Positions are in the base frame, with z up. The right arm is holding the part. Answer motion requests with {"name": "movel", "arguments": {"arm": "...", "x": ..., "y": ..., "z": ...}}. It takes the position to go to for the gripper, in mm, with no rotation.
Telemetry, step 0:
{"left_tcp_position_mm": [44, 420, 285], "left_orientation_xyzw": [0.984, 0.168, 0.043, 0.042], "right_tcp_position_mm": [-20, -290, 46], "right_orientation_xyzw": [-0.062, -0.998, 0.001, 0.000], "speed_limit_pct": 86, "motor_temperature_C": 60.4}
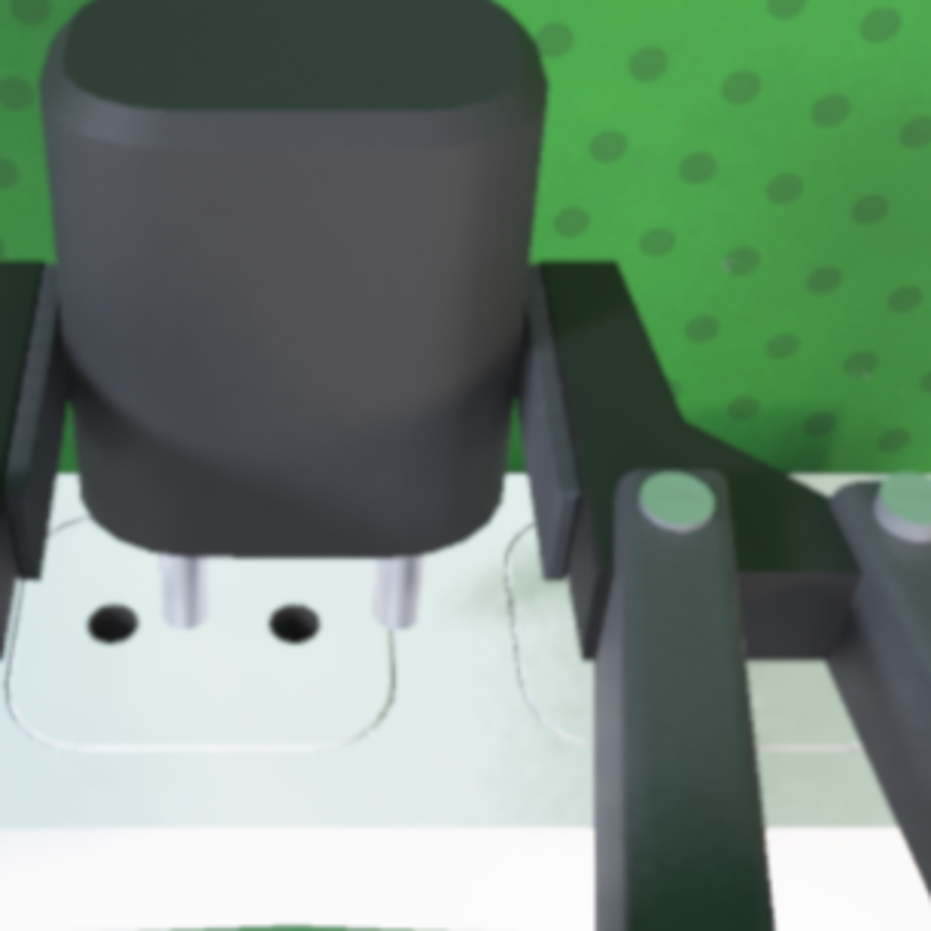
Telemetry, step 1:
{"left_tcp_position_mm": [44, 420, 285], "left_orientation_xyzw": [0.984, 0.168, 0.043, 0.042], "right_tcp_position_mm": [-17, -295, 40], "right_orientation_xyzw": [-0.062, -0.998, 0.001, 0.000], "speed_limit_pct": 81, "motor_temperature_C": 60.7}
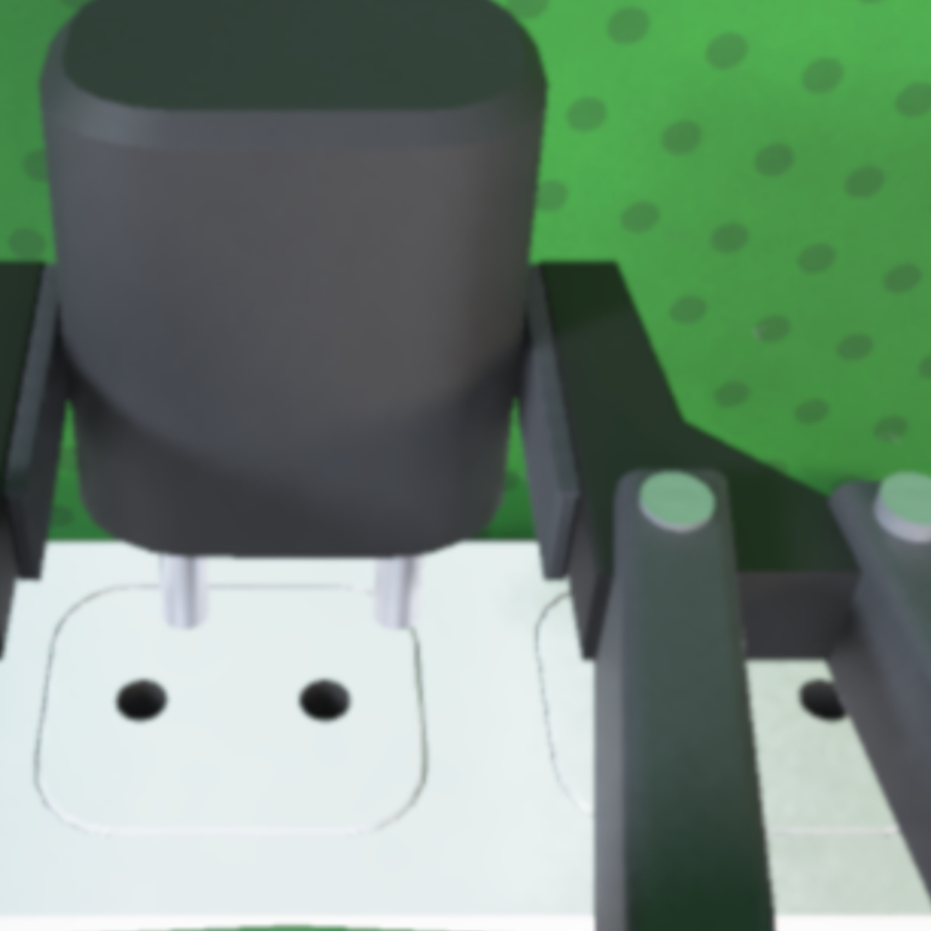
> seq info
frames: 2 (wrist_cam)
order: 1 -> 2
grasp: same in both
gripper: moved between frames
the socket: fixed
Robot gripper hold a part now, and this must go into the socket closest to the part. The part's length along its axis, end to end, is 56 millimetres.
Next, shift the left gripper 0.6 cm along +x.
{"name": "movel", "arguments": {"arm": "left", "x": 50, "y": 420, "z": 285}}
